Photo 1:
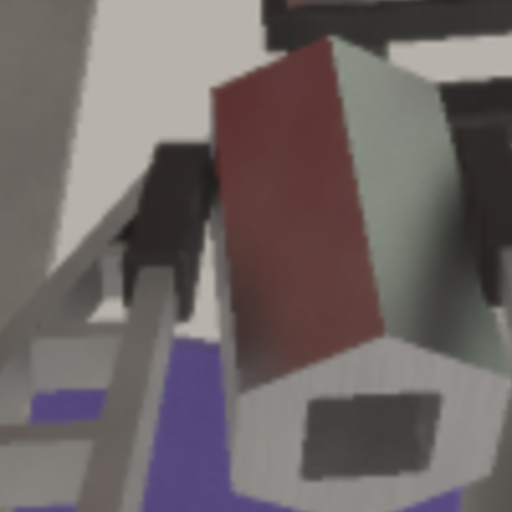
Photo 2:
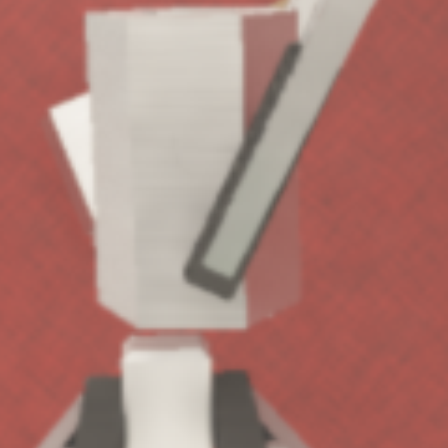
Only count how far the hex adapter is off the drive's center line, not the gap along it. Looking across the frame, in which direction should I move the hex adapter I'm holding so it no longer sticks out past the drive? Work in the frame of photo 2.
To the left.
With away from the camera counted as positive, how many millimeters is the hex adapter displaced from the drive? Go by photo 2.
2.9 mm
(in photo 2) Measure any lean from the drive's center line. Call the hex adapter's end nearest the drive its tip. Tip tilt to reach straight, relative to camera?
5° toward the camera.
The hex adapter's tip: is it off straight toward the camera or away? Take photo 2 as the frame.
Away, by 5°.
